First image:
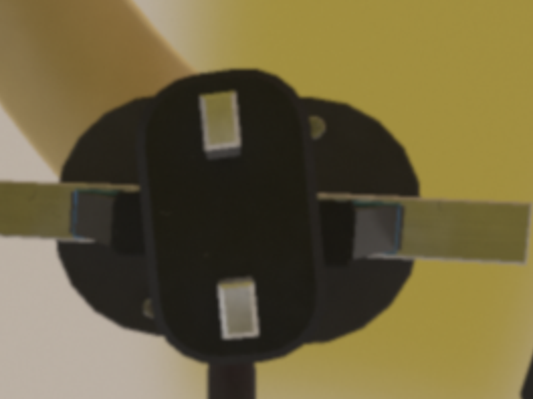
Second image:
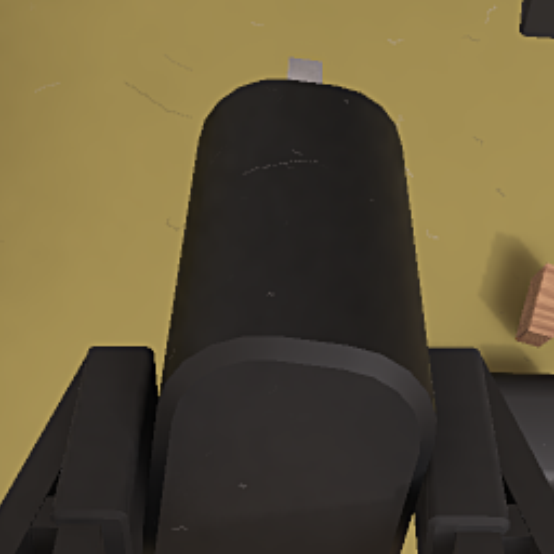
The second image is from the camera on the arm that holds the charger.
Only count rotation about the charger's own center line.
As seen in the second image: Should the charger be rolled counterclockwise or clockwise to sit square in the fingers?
counterclockwise

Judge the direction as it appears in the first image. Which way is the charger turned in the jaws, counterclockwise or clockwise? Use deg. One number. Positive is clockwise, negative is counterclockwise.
-9

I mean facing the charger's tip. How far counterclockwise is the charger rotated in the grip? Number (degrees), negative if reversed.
9

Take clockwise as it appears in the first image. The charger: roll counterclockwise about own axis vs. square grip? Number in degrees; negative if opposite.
9
